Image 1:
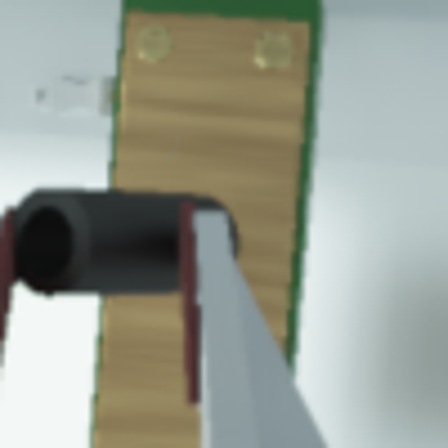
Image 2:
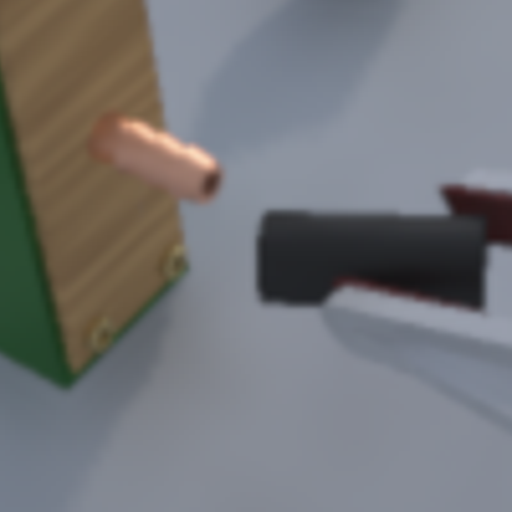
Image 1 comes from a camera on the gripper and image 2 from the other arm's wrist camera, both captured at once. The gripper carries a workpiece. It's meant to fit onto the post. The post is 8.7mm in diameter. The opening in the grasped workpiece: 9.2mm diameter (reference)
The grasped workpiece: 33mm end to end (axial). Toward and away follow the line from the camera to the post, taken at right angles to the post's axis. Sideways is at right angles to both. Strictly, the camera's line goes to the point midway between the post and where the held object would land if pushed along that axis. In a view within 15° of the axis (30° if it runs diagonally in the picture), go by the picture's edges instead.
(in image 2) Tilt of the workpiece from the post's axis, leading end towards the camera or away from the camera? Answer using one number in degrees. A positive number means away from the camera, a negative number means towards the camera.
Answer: -17

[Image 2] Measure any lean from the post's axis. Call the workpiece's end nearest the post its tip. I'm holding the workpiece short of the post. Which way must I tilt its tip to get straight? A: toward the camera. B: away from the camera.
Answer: B

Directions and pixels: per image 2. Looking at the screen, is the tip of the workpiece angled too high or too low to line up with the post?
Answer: Too low

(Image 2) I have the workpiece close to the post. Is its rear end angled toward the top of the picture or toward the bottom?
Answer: Top

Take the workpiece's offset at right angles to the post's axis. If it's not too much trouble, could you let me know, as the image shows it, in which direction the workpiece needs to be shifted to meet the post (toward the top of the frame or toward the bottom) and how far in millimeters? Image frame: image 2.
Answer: Toward the top of the frame, 7 mm

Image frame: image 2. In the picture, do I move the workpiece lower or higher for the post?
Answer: Move it higher in the picture.
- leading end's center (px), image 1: (199, 243)
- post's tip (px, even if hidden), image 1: (174, 267)
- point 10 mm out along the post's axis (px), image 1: (165, 270)
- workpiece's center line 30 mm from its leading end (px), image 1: (63, 242)
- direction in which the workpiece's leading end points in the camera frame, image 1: [0.60, 0.00, 0.80]
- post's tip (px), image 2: (210, 184)
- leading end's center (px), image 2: (263, 257)
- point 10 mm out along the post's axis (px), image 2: (262, 208)
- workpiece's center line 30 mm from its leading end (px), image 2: (463, 263)
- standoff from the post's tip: 13 mm
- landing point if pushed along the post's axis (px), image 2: (193, 224)
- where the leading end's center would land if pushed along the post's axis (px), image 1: (209, 241)

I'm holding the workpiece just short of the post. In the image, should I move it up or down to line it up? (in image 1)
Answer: down
